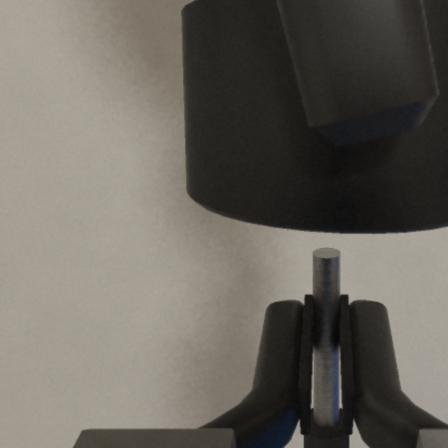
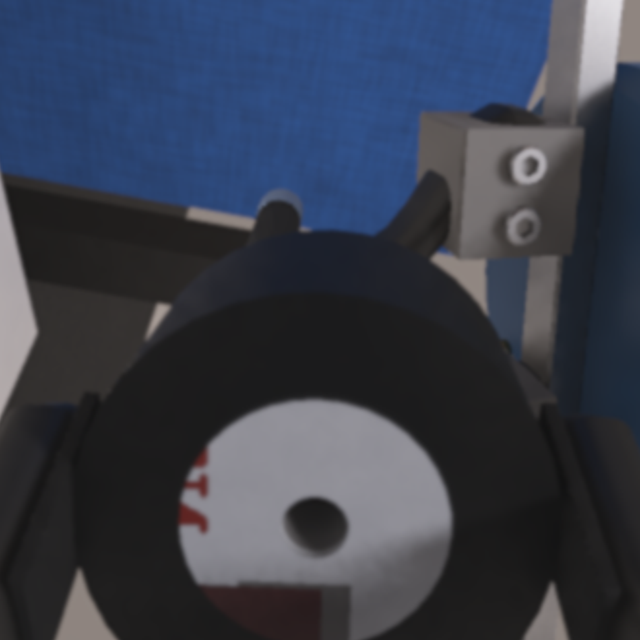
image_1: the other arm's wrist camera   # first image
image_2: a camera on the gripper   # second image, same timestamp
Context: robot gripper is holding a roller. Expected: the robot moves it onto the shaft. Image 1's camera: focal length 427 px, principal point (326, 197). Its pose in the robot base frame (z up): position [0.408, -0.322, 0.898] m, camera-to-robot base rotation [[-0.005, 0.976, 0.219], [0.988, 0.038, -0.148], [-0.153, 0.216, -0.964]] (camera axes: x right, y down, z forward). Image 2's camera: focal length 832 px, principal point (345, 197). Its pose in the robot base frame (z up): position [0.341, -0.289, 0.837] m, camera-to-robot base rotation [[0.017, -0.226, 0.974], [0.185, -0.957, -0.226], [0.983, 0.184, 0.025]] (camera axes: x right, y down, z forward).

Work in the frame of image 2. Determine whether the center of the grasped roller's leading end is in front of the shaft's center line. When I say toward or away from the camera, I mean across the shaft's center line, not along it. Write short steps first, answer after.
Image 2: leading end at (326, 409), shaft at (243, 365)
Image 1: leading end at (335, 193), shaft at (326, 252)
Let g be the gap along the axis, d the offset away from image 2's camera, and s the offset to the right in image 2
s ≈ 9.8 mm
In image 2 it looks 2.4 mm out along the axis: 0.43 g + 0.9 d - 0.1 s = 2.4
In image 1 it looks 8.0 mm out along the axis: 0.93 g + 0.04 d - 0.37 s = 8.0
Solving: g = 12.6 mm, d = -2.3 mm
So: yes
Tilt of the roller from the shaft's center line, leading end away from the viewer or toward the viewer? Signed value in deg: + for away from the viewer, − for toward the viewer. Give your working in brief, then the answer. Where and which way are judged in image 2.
If it were straight, the roller would be seen about 28° from end-on
It's seen about 25° from end-on
Its back end leans 28 - 25 = 3° toward the viewer, so its leading end points away from the viewer
So: 3
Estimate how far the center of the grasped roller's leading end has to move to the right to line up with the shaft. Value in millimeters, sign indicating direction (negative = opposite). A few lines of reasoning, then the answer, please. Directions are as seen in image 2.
Leading end at (326, 409), shaft at (243, 365)
Gap along the axis ≈ 12.6 mm
Pushed straight on, it lands at (327, 357)
Its miss has a component of 82.7 px to the right
Scale that way ≈ 8.46 px/mm
Offset = 82.7 / 8.46 = 9.8 mm
So: -9.8
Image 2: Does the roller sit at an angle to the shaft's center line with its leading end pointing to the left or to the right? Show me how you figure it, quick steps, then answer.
Leading end at (326, 409)
20 mm back along its center line: (315, 519)
If it were straight, that would be at (324, 528)
The difference has a component of 10.3 px to the left
At about 12.47 px/mm, that's 10.3 / 12.47 = 0.8 mm
Its back end leans asin(0.8 / 20) = 2° that way, so its leading end points to the right
So: right
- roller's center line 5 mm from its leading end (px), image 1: (337, 156)
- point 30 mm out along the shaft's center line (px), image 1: (326, 63)
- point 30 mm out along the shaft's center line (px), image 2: (205, 520)
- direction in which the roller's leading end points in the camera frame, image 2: [0.02, -0.19, 0.98]
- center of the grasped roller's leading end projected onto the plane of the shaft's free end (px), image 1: (335, 278)
